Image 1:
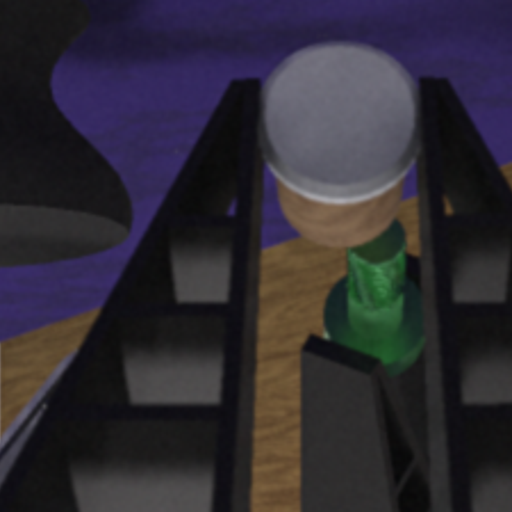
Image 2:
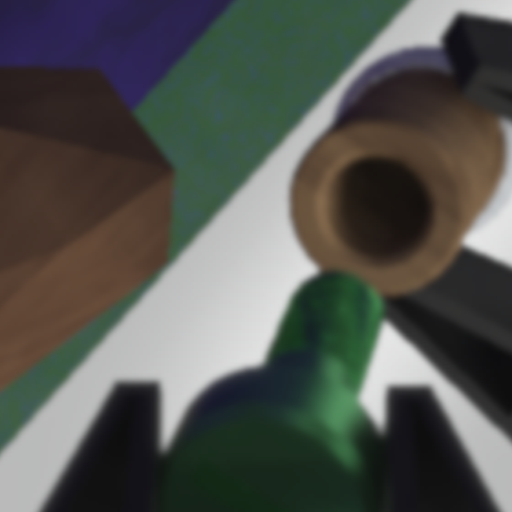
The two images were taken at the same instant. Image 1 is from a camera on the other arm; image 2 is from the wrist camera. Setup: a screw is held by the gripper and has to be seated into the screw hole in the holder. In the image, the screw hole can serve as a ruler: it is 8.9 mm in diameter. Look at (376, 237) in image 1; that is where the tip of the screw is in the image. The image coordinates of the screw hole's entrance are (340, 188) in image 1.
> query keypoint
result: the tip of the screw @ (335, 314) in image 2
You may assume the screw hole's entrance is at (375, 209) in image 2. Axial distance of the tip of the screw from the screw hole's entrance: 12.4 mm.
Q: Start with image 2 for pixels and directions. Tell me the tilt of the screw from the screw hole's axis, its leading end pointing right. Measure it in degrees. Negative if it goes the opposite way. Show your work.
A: Leading end at (335, 314)
30 mm back along its center line: (274, 478)
If it were straight, that would be at (234, 447)
The difference has a component of 39.6 px right
At about 14.23 px/mm, that's 39.6 / 14.23 = 2.8 mm
Its back end leans asin(2.8 / 30) = 5° that way, so its leading end points left
So: -5

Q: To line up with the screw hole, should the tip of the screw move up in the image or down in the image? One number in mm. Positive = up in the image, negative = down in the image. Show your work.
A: Leading end at (335, 314), screw hole at (375, 209)
Gap along the axis ≈ 12.4 mm
Pushed straight in, it lands at (369, 269)
Its miss has a component of 60.8 px down in the image
Scale that way ≈ 11.48 px/mm
Offset = 60.8 / 11.48 = 5.3 mm
So: 5.3

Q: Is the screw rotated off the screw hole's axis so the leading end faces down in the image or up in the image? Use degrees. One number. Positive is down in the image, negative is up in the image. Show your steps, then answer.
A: Leading end at (335, 314)
30 mm back along its center line: (274, 478)
If it were straight, that would be at (234, 447)
The difference has a component of 28.0 px down in the image
At about 13.58 px/mm, that's 28.0 / 13.58 = 2.1 mm
Its back end leans asin(2.1 / 30) = 4° that way, so its leading end points up in the image
So: -4

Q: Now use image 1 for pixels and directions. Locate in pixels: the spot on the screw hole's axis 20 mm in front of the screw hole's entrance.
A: (340, 236)

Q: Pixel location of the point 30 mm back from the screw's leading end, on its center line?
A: (374, 320)

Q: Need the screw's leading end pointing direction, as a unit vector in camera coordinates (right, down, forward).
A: [-0.02, -0.48, -0.88]

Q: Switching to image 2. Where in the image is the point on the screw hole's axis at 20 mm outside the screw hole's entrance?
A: (318, 278)

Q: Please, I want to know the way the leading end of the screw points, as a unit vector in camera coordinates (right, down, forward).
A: [0.20, -0.43, 0.88]

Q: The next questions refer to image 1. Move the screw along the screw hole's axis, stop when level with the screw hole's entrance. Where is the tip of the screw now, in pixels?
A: (379, 207)
